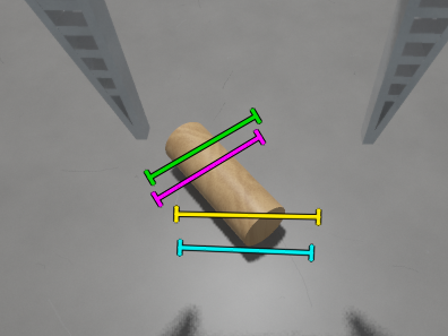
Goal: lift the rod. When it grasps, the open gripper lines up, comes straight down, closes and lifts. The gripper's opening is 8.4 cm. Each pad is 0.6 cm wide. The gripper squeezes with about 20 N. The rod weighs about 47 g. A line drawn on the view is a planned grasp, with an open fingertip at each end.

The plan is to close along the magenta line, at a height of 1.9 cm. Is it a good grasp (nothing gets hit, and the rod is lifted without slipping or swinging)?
Yes
